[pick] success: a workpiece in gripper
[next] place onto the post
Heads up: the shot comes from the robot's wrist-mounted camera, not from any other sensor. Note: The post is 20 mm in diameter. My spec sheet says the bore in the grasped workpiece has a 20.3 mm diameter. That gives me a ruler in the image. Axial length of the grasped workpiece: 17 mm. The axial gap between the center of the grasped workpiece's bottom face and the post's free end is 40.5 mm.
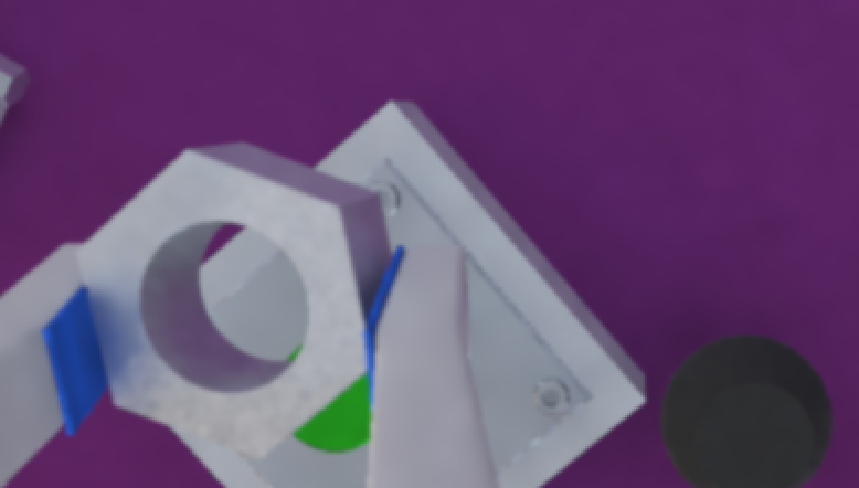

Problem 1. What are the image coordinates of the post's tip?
(332, 396)

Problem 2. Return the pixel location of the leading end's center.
(276, 284)

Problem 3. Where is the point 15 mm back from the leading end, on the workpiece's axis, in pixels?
(230, 305)

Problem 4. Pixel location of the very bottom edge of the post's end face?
(334, 450)

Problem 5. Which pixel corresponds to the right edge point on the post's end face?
(387, 396)

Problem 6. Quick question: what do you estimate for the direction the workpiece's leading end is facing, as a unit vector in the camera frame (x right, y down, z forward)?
[0.09, -0.19, 0.98]

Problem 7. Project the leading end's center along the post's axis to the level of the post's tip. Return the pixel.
(345, 251)

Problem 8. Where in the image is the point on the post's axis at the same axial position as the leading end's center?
(261, 463)

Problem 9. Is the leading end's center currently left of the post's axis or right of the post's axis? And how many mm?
Right, 3 mm

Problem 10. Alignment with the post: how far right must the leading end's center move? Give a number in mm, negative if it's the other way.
-3

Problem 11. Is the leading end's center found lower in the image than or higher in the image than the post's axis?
Higher

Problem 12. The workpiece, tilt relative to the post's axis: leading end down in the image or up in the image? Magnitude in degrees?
Up, 2°

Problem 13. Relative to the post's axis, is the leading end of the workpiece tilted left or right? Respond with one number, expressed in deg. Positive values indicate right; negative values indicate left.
5

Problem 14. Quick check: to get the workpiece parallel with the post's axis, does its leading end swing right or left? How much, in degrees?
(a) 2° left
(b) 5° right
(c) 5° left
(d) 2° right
c
